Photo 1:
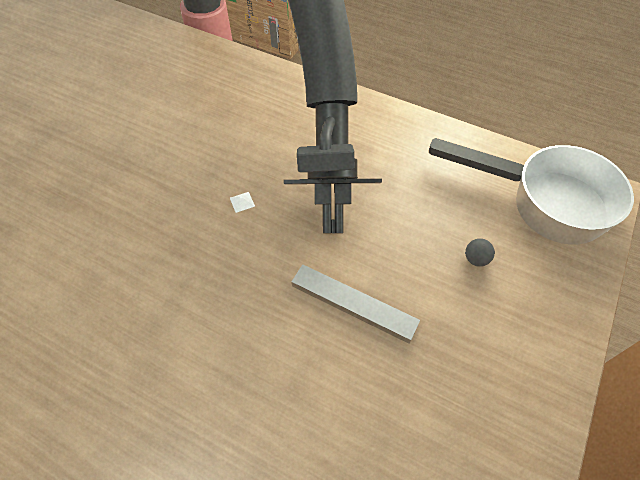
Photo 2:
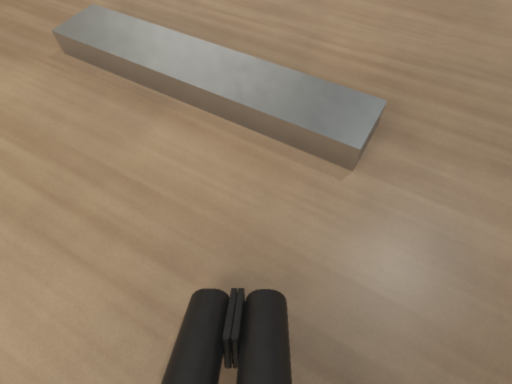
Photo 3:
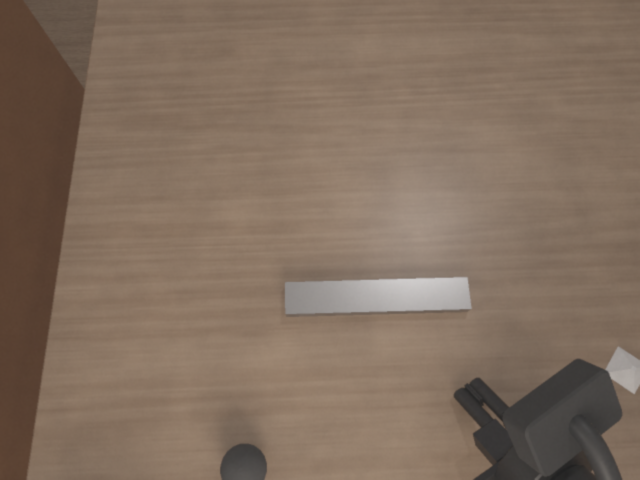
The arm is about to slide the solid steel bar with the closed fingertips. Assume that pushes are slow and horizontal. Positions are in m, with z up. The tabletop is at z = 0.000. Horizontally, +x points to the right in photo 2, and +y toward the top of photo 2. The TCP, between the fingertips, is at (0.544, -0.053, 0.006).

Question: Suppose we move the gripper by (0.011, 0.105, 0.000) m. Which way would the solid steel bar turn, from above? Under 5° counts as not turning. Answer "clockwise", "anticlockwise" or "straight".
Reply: anticlockwise
